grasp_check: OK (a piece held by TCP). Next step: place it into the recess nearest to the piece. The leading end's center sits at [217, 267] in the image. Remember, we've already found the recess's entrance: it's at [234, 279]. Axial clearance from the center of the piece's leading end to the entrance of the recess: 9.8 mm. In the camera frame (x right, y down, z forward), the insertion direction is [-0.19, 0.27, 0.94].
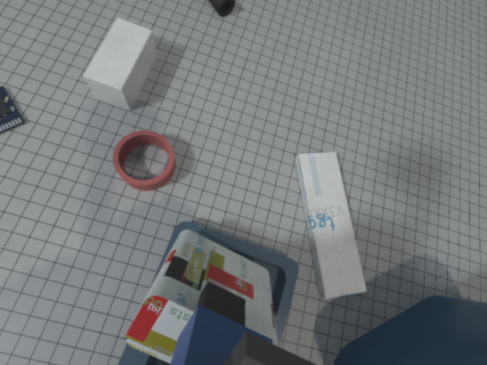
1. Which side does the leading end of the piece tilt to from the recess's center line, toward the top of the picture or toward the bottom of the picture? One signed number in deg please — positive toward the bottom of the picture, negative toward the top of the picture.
-32
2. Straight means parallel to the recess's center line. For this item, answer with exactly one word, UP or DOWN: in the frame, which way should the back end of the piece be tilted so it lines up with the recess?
UP
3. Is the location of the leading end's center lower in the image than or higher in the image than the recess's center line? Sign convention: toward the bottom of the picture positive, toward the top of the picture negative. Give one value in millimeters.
-7.5
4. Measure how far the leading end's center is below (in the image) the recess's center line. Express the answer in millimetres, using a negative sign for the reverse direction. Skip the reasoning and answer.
-7.5
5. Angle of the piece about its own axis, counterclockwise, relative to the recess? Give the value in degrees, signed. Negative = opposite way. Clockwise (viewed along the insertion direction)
-8
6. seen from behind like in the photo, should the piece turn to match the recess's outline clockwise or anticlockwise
anticlockwise
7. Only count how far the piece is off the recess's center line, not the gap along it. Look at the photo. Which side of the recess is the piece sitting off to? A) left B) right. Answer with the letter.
A
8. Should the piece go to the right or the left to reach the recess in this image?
The right
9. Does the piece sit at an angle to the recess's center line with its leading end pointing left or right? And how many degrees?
right, 10°
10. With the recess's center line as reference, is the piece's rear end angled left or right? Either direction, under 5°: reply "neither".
left
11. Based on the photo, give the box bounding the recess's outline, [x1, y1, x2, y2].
[174, 236, 288, 324]
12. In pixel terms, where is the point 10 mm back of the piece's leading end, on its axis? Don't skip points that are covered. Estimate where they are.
[216, 278]
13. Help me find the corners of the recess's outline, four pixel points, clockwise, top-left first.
[195, 236], [288, 269], [274, 324], [174, 290]
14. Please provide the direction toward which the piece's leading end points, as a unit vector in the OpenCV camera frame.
[0.00, -0.28, 0.96]
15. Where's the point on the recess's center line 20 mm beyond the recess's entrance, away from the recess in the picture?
[239, 282]
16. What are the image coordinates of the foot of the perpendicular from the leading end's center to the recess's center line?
[236, 280]
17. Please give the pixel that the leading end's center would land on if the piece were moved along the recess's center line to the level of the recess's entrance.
[216, 267]
